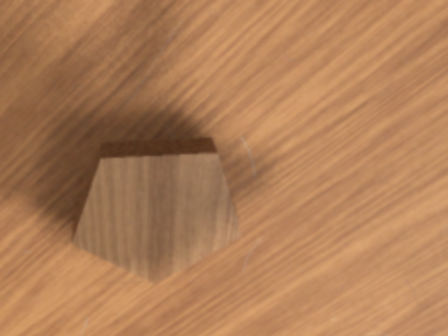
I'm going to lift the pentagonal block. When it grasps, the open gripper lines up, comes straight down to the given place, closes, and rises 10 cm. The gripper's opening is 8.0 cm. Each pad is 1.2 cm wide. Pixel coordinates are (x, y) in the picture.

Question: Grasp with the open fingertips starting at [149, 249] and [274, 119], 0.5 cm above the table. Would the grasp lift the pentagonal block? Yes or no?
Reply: No
